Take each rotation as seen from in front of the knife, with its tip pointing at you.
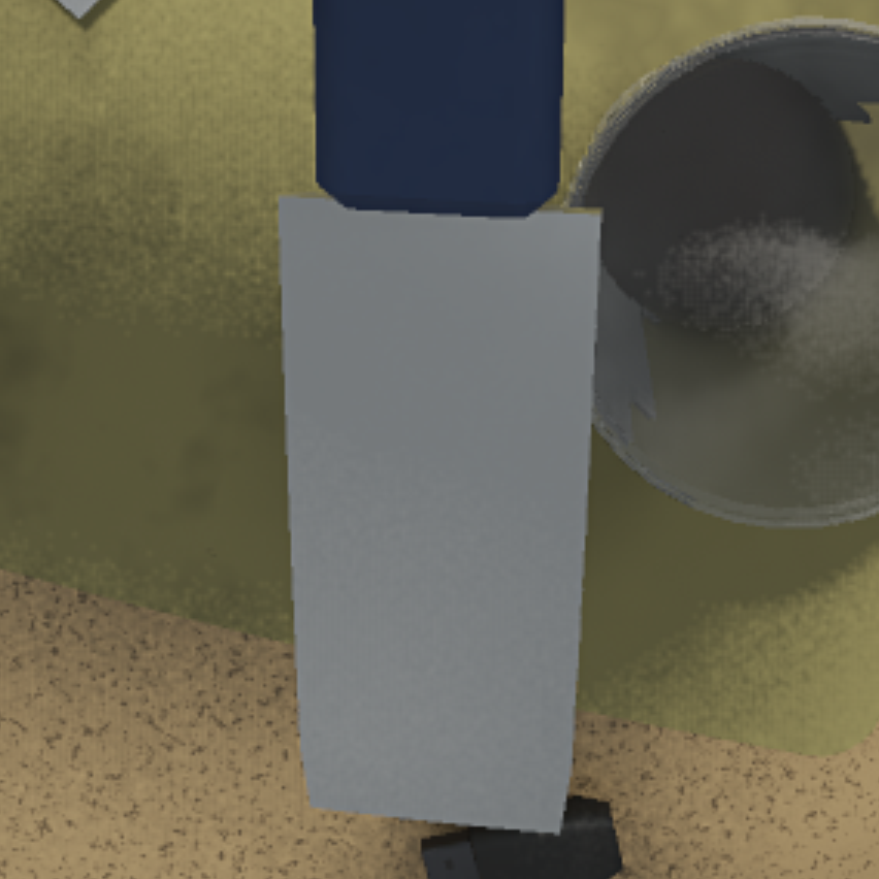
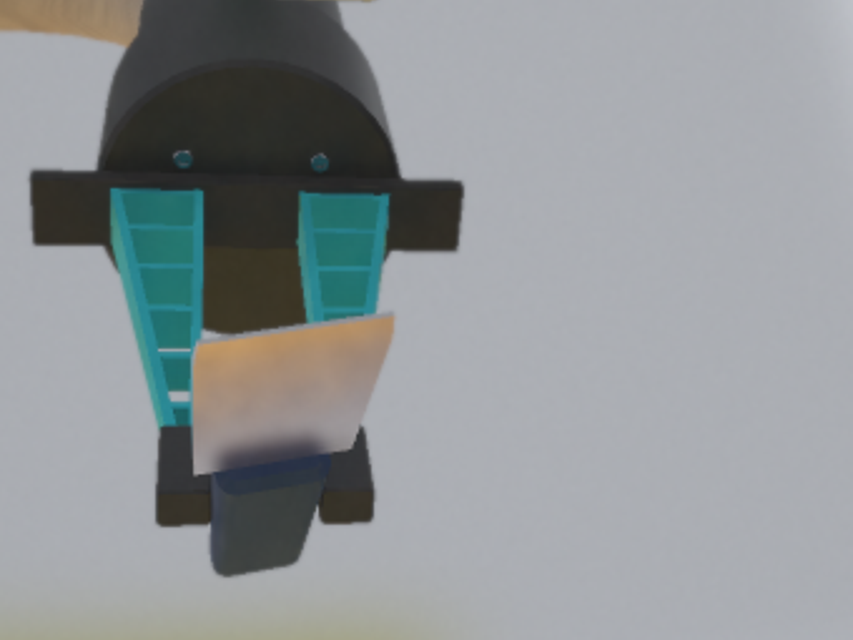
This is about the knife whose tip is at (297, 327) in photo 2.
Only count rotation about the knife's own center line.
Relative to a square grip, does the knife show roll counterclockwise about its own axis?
yes
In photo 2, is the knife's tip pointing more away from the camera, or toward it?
toward
